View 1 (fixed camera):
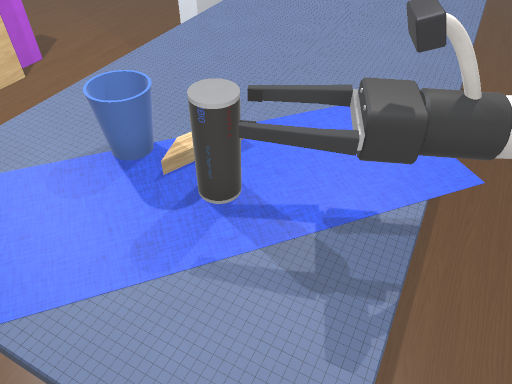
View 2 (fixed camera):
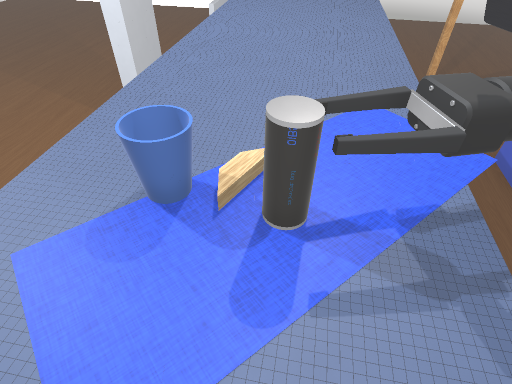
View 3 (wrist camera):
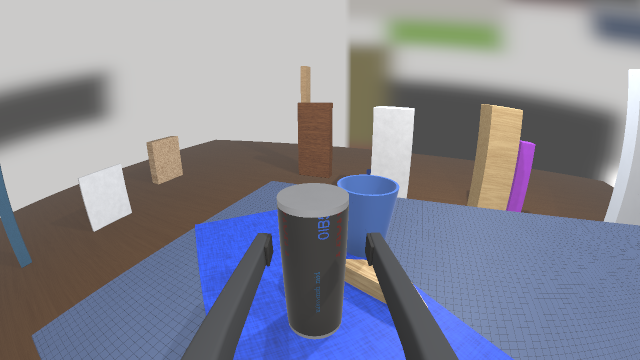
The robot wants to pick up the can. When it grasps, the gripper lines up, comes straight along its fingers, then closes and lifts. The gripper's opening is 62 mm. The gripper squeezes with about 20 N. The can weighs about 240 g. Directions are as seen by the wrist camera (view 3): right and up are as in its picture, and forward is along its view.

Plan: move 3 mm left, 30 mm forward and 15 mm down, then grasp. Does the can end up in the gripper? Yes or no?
Yes

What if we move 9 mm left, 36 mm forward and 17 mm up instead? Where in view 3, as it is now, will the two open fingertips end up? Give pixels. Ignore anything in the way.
(268, 211) and (346, 211)

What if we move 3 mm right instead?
(276, 242) and (369, 242)

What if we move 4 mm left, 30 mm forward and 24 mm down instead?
(275, 262) and (353, 262)

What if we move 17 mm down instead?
(273, 266) and (364, 265)
